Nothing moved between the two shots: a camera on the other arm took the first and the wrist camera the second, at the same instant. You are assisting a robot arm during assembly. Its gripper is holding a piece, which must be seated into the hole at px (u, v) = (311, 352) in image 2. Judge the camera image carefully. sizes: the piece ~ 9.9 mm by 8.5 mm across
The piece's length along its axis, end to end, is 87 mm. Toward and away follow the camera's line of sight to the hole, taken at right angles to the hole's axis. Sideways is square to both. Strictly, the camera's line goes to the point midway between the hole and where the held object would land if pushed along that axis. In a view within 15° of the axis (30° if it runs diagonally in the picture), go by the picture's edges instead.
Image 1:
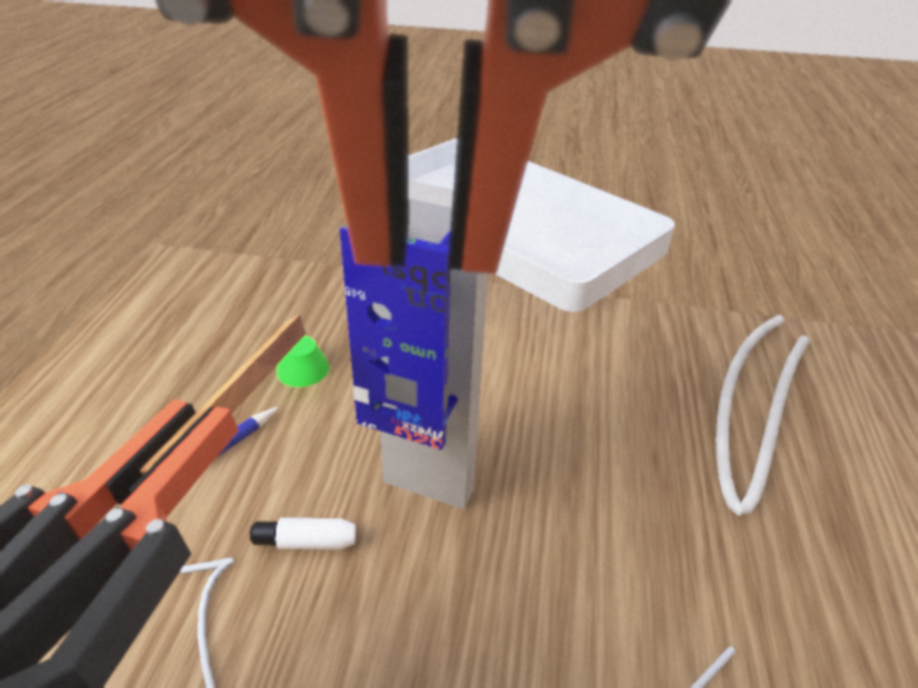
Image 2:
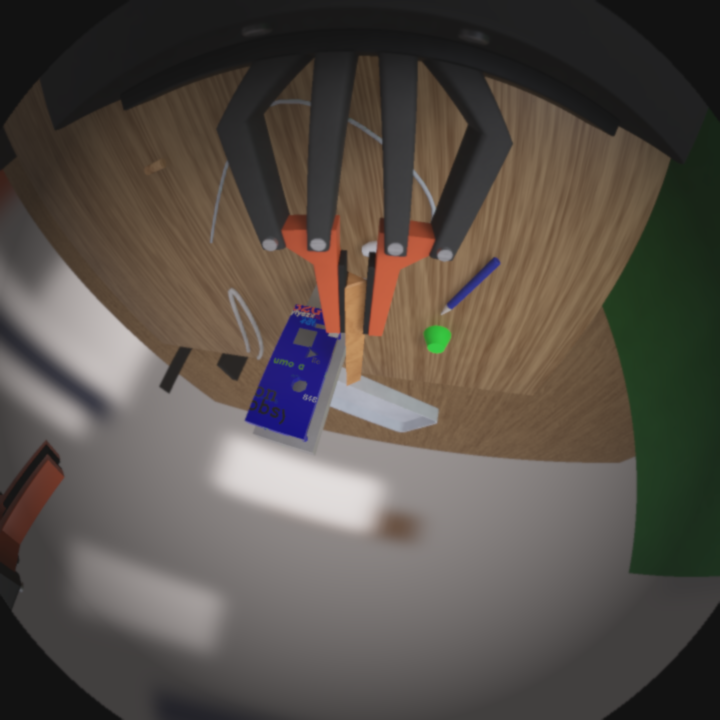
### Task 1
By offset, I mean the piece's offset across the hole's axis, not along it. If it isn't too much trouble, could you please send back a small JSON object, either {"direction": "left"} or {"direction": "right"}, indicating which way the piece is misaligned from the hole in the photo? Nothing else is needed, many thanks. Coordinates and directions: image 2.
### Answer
{"direction": "right"}
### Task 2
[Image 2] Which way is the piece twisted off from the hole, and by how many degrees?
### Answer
Counterclockwise, 10°
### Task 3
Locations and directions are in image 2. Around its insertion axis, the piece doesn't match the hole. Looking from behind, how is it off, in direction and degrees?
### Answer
Counter-clockwise by 10°
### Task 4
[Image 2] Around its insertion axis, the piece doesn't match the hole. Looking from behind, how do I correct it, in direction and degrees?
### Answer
Clockwise by 10°
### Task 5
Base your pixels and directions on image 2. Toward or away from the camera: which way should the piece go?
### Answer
Away from the camera
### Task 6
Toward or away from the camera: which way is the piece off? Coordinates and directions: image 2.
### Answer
Toward the camera
